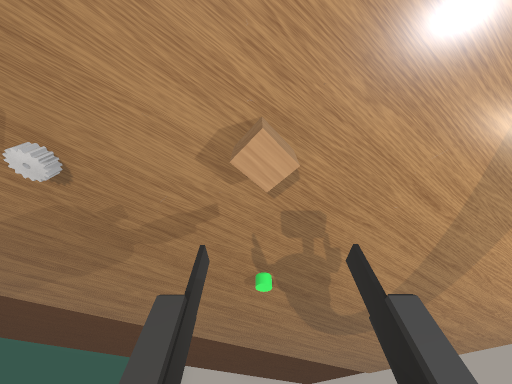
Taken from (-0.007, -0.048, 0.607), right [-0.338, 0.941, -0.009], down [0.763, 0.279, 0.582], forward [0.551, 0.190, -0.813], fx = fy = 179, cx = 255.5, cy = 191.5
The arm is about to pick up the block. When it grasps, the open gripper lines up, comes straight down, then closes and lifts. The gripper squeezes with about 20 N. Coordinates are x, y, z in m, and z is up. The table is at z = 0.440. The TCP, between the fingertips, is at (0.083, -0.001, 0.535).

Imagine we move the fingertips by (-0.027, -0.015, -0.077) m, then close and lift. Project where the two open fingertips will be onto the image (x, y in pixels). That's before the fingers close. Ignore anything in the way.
(216, 159) and (318, 157)

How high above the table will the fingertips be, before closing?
0.018 m

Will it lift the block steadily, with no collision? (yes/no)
yes
